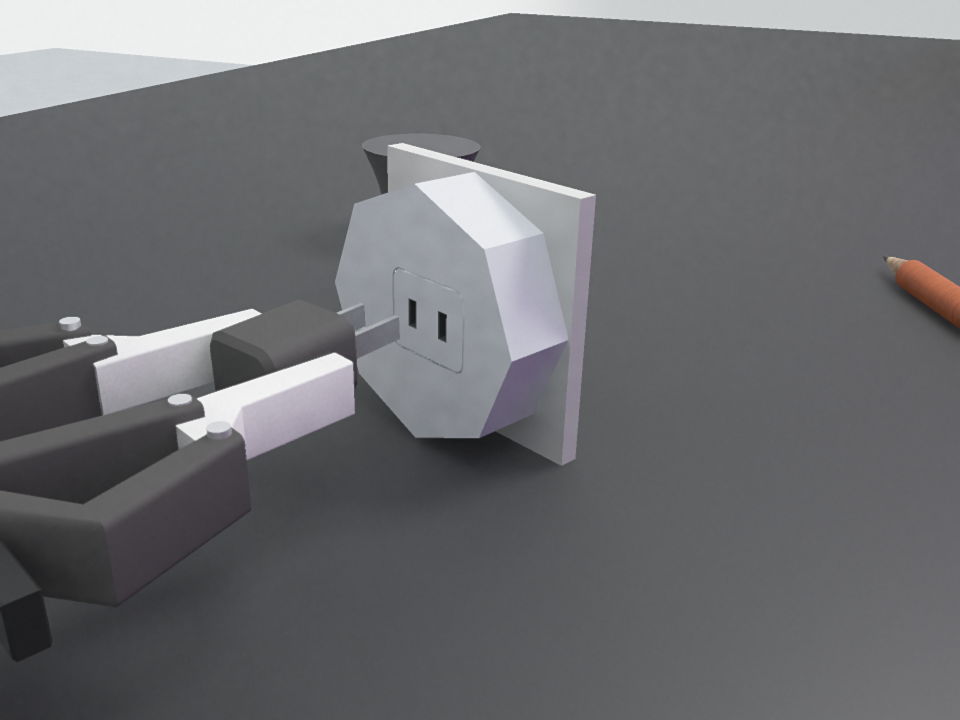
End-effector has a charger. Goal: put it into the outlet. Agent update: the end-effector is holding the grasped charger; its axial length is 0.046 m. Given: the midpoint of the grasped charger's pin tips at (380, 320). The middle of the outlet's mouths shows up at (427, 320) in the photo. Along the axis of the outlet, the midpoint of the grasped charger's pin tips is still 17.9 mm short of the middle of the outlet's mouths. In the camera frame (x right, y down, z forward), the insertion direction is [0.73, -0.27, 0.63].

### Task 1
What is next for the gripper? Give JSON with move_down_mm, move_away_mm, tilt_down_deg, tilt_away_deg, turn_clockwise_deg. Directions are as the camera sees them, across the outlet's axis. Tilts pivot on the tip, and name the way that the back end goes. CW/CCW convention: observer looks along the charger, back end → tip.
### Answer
{"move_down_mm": 3.7, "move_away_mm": 4.5, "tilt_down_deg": -5, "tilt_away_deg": 5, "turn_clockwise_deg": 0}
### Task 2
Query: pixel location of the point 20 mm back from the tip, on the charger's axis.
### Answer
(323, 345)
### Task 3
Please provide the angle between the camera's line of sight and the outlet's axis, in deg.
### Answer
53
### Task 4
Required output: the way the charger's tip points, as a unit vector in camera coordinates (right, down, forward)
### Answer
[0.64, -0.34, 0.69]
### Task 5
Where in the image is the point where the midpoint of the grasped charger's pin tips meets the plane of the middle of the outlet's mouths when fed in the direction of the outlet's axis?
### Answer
(432, 304)
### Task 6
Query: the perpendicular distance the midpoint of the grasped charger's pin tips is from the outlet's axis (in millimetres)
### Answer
5.8
